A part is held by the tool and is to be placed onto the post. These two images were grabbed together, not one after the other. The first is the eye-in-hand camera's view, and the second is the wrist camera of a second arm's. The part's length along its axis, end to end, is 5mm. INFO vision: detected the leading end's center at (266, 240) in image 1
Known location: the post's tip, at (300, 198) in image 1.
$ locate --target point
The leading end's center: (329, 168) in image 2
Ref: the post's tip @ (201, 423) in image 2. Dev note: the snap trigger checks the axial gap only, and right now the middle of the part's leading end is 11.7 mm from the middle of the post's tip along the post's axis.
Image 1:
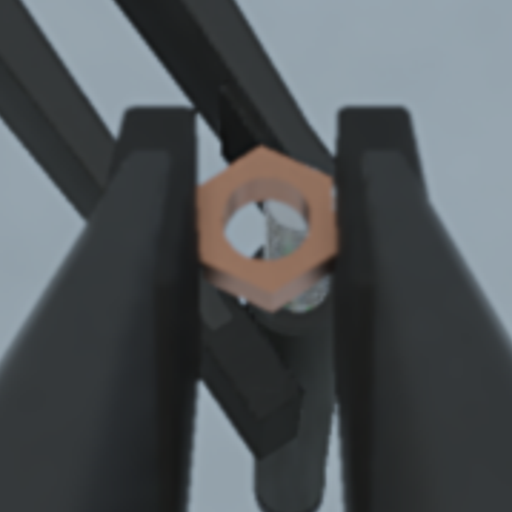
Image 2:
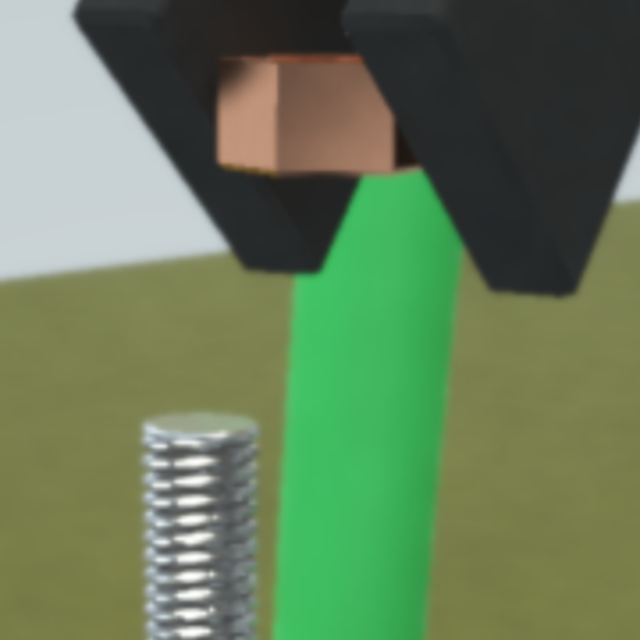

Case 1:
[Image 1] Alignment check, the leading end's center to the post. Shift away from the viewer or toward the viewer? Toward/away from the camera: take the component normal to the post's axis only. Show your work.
Image 1: leading end at (266, 240), post at (300, 198)
Image 2: leading end at (329, 168), post at (201, 423)
Let g be the gap along the axis, d the offset away from image 1's camera, and s the offset to the right in image 1
s ≈ -2.5 mm
In image 1 it looks -3.2 mm out along the axis: 0.33 g + 0.94 d + 0.02 s = -3.2
In image 2 it looks 12.4 mm out along the axis: 0.98 g - 0.15 d + 0.11 s = 12.4
Solving: g = 11.8 mm, d = -7.5 mm
Answer: Away
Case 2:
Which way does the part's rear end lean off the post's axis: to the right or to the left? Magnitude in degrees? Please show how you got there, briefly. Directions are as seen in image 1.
Leading end at (266, 240)
10 mm back along its center line: (266, 195)
If it were straight, that would be at (266, 195)
The difference has a component of 0.0 px to the right
At about 14.6 px/mm, that's 0.0 / 14.6 = 0.0 mm
Its rear end leans asin(0.0 / 10) = 0° that way
Answer: 0°
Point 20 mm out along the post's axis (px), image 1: (304, 105)
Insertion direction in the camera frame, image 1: [0.02, 0.36, 0.93]
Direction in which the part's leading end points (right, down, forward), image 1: [0.02, 0.36, 0.93]
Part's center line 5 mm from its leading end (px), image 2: (331, 61)
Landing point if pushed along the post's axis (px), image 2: (325, 406)
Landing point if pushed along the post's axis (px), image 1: (267, 286)
